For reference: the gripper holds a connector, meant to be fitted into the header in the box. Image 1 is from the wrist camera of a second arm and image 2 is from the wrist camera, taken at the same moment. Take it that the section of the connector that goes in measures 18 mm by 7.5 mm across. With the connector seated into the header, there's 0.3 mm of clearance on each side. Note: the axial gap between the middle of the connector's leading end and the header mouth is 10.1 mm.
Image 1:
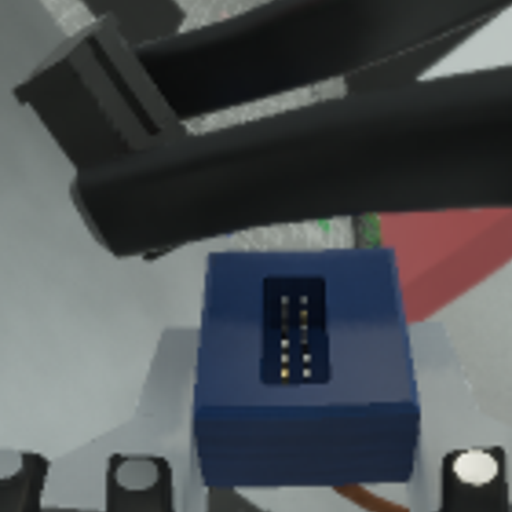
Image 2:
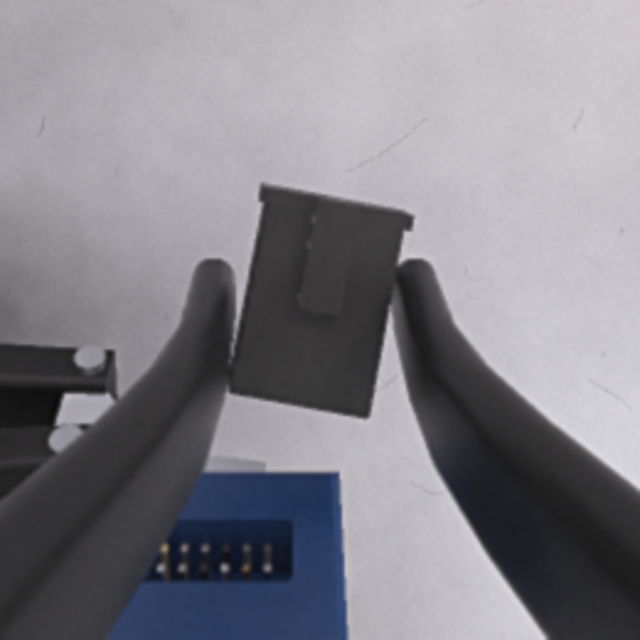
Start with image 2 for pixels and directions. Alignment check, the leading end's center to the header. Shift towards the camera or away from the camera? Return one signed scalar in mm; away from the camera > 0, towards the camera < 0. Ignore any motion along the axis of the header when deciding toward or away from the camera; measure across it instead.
-12.8
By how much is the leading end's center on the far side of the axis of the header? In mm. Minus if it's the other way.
12.8
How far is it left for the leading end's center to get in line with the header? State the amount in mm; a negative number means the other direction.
10.5
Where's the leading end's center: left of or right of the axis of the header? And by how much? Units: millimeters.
10.5 mm right
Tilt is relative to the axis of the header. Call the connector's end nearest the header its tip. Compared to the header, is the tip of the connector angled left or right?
Left.
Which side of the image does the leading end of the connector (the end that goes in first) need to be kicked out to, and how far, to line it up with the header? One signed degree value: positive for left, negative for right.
-13°
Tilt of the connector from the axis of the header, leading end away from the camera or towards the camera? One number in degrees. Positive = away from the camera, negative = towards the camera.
-31
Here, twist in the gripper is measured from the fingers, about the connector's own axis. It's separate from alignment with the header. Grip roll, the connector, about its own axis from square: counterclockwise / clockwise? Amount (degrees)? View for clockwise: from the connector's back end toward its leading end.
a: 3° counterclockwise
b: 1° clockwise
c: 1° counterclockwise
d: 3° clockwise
a
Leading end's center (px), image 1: (184, 215)
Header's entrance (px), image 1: (294, 327)
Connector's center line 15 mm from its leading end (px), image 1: (114, 119)
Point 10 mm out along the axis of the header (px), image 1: (292, 268)
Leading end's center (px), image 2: (297, 398)
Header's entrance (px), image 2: (214, 549)
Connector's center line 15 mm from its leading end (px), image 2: (319, 279)
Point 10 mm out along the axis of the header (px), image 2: (211, 491)
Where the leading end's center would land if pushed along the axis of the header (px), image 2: (296, 455)
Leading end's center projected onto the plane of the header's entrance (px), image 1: (191, 274)
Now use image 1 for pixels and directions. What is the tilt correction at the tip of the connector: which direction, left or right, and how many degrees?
Left, 29°
